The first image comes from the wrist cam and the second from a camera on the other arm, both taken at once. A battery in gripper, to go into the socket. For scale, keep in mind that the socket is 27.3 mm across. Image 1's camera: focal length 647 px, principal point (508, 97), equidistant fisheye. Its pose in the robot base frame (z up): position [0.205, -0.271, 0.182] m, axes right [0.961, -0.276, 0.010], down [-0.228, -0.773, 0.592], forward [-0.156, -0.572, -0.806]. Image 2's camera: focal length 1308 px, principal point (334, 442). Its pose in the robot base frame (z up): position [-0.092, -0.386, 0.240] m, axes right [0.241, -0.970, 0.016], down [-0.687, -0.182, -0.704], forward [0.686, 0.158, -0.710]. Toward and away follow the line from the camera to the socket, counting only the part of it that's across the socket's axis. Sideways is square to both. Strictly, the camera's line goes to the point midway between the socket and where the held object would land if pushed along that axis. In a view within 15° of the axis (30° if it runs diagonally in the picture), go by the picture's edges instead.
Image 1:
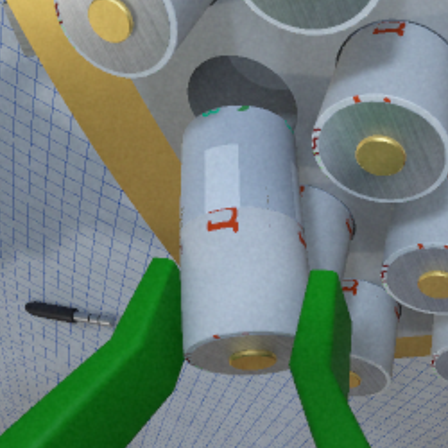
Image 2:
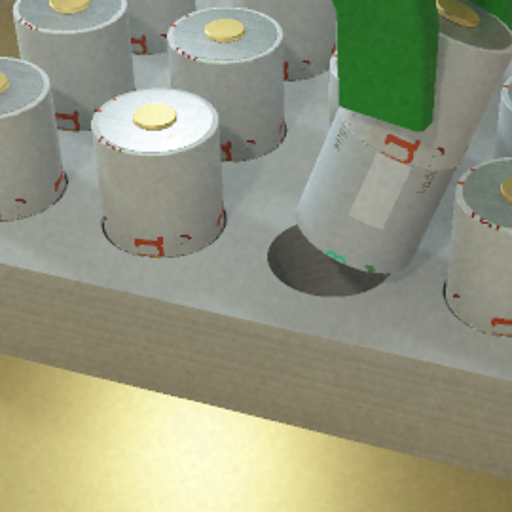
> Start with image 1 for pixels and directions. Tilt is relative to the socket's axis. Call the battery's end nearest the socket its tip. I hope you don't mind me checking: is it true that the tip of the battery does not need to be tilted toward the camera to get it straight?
Yes
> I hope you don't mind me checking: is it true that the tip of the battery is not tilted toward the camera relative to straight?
No
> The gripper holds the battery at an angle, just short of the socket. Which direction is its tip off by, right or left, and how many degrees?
Left, 21 degrees
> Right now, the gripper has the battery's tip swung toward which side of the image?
Left
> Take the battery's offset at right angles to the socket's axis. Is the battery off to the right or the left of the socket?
It's off to the right.
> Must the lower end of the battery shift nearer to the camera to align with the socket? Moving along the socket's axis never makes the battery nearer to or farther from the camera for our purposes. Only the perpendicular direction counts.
Yes
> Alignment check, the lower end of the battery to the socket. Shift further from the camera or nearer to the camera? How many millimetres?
Nearer, 3.8 mm
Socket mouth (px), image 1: (241, 105)
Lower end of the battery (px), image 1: (238, 141)
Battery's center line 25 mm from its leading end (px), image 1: (242, 239)
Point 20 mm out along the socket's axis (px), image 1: (212, 164)
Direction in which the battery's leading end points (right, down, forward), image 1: [-0.26, -0.76, 0.60]
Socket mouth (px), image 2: (331, 256)
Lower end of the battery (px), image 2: (353, 236)
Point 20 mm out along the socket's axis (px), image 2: (333, 176)
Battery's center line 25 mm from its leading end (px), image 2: (401, 132)
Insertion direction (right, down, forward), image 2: [-0.02, 0.70, 0.71]
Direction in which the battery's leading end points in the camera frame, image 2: [-0.36, 0.72, 0.59]
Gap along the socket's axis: 6.9 mm
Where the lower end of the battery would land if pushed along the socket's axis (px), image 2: (352, 262)
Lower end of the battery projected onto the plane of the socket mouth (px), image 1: (247, 122)
